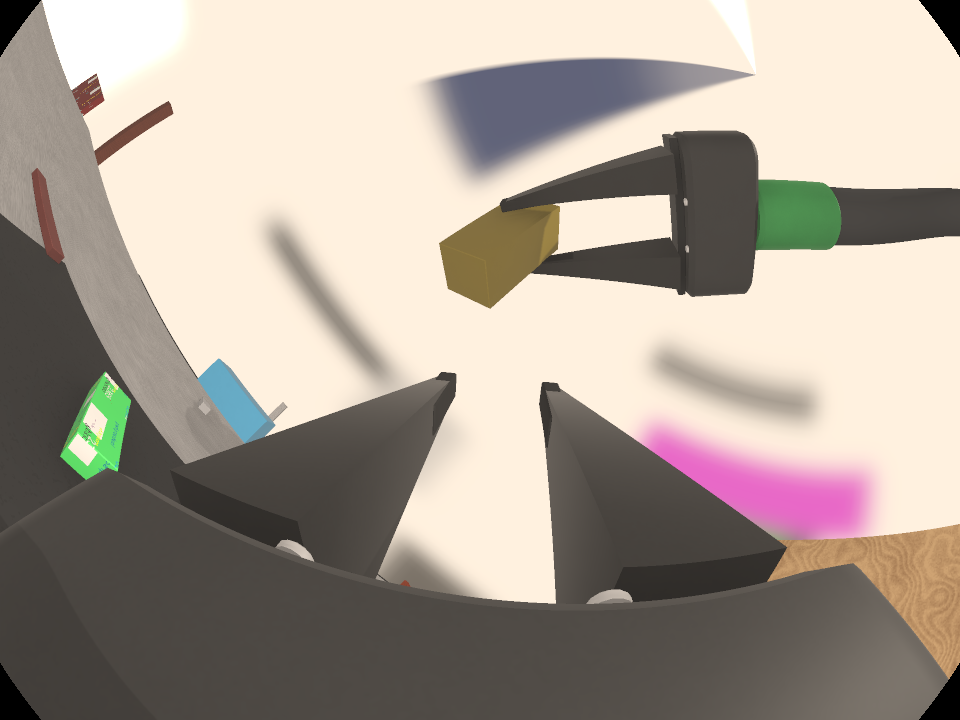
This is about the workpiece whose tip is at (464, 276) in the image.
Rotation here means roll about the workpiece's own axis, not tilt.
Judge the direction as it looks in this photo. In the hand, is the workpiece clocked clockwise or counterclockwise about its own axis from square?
clockwise

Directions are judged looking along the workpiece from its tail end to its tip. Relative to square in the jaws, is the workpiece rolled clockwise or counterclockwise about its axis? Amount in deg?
16° counterclockwise

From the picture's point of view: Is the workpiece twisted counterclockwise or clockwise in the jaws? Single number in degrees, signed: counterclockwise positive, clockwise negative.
-16
